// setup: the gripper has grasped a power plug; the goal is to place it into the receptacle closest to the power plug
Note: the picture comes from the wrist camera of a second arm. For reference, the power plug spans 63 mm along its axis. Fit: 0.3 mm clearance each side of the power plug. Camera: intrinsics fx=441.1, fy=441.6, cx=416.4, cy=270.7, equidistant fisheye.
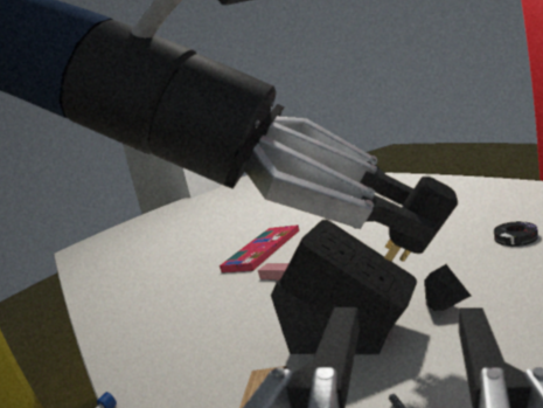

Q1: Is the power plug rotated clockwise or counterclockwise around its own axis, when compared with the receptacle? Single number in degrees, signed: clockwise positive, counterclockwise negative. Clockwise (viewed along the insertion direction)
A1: -17
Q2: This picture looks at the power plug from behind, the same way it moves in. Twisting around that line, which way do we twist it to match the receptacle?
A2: Clockwise.
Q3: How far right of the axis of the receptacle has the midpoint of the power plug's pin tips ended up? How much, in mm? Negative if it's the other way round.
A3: 5
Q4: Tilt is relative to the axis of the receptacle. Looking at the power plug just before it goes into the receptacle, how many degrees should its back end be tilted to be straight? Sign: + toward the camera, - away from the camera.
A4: -4°
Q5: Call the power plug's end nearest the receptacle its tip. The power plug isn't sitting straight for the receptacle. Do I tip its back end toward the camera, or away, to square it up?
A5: Away
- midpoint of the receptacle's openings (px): (374, 274)
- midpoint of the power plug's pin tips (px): (394, 256)
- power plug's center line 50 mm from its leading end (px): (431, 202)
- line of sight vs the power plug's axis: 59 degrees
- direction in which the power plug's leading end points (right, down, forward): [-0.51, 0.69, 0.52]
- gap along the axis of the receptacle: 20 mm
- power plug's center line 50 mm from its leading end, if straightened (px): (432, 201)
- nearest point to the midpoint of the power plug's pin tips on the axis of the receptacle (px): (388, 253)
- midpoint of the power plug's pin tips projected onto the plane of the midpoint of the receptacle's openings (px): (380, 277)
